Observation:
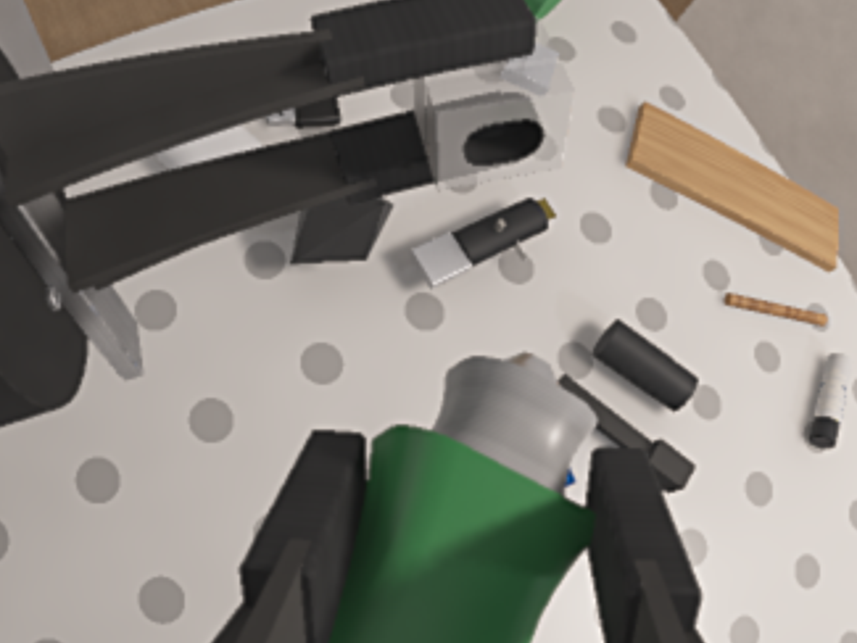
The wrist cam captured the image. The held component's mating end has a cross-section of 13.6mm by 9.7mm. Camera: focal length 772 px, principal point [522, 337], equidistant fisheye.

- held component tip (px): [535, 361]
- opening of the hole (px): [503, 143]
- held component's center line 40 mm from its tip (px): [441, 591]
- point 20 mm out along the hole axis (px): [535, 227]
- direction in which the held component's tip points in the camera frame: [0.34, -0.83, 0.44]
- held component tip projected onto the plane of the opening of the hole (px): [472, 171]

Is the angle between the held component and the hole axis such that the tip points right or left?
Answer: right

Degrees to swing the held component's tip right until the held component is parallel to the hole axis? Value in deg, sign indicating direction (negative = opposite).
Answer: -35

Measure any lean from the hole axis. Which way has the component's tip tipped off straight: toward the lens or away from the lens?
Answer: Away from the lens, by 9°.

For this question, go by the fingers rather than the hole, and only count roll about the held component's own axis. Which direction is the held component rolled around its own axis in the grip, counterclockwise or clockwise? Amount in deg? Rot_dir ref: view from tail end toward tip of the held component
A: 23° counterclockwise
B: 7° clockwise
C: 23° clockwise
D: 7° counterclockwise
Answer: C

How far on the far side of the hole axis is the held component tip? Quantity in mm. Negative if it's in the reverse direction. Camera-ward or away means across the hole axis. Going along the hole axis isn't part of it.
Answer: 4.8

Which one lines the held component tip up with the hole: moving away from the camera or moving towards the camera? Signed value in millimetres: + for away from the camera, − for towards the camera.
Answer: -4.8

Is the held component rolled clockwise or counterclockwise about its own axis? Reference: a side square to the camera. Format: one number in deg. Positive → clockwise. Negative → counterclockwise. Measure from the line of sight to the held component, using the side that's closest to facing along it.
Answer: 18

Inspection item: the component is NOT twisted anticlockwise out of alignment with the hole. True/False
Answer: True

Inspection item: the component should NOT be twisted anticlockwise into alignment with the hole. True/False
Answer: False
